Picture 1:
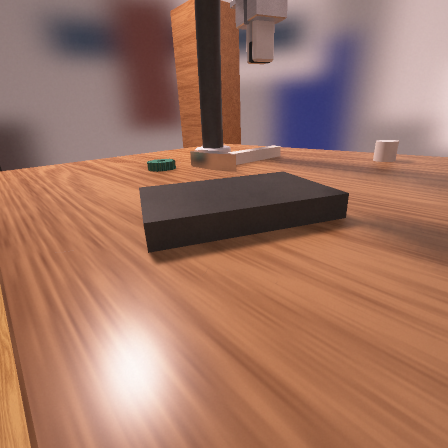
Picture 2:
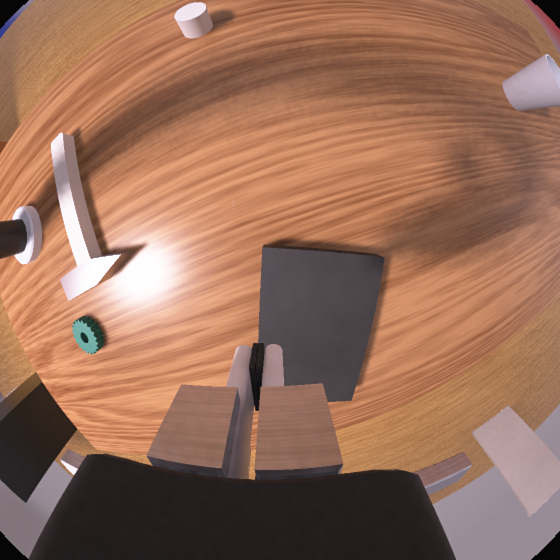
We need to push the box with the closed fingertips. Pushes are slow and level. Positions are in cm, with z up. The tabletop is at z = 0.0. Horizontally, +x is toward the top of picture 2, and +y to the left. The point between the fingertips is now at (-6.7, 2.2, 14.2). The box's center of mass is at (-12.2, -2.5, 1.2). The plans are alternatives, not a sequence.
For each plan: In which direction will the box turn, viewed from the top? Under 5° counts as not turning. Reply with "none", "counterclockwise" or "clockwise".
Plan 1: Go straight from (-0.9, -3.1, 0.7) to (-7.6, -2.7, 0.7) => none
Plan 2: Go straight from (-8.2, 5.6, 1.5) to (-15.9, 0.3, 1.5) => counterclockwise
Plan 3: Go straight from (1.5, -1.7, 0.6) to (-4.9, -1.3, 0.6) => none
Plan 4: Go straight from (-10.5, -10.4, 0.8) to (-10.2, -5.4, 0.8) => counterclockwise
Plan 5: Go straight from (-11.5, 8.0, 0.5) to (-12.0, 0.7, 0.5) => none
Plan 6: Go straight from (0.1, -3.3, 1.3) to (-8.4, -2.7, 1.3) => none
